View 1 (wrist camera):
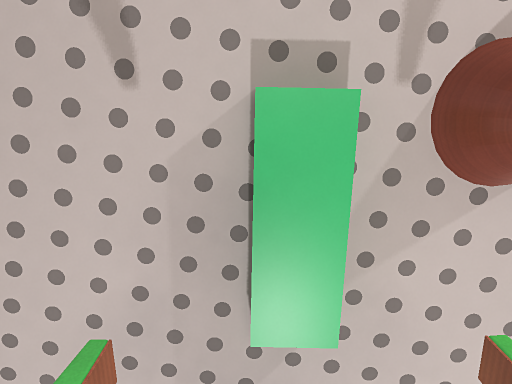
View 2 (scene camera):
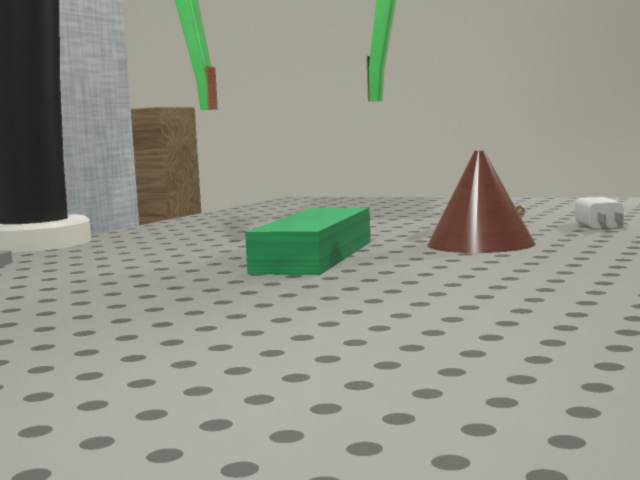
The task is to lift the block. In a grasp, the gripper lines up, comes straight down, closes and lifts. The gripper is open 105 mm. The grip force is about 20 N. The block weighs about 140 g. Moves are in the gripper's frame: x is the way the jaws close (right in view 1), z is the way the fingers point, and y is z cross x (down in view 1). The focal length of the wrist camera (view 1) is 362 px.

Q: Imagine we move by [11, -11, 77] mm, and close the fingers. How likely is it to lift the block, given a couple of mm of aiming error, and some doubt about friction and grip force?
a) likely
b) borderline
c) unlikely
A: b
